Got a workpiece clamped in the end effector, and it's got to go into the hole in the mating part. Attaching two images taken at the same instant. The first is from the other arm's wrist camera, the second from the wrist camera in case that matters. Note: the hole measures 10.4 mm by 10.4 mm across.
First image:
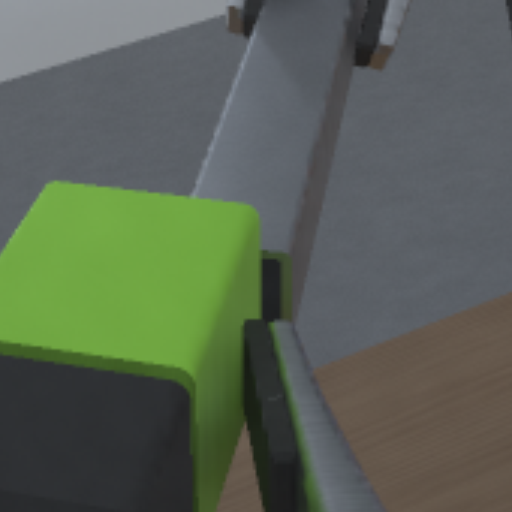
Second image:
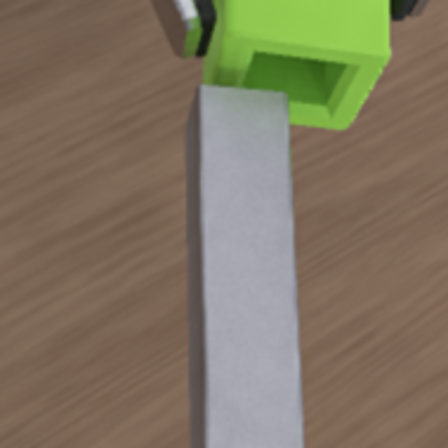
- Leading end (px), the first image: [231, 297]
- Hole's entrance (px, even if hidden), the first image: [153, 283]
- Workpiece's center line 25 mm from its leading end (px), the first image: [276, 144]
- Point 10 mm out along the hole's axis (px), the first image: [184, 218]
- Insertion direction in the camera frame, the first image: [-0.25, 0.43, -0.87]
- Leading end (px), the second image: [235, 111]
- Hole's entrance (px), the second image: [292, 86]
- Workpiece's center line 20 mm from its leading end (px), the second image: [240, 280]
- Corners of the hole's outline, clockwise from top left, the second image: [255, 56], [349, 68], [325, 113], [237, 103]
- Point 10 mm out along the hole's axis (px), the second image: [291, 168]
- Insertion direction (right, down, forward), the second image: [0.00, -0.95, 0.30]
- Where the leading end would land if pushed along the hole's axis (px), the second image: [235, 89]
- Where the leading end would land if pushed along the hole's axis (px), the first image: [224, 316]
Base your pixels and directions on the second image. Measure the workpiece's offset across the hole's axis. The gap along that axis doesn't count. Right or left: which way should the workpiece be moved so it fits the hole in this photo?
right
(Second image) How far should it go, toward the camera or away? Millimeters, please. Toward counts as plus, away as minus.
+1.1 mm
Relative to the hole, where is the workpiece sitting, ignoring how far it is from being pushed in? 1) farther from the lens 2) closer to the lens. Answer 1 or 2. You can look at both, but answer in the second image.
1
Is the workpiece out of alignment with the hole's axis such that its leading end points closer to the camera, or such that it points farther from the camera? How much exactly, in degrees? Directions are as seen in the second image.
1° farther
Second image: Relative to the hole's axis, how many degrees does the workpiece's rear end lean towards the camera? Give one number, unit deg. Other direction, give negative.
1
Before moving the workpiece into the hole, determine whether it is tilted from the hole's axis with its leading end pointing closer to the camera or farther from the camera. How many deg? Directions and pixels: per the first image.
0°
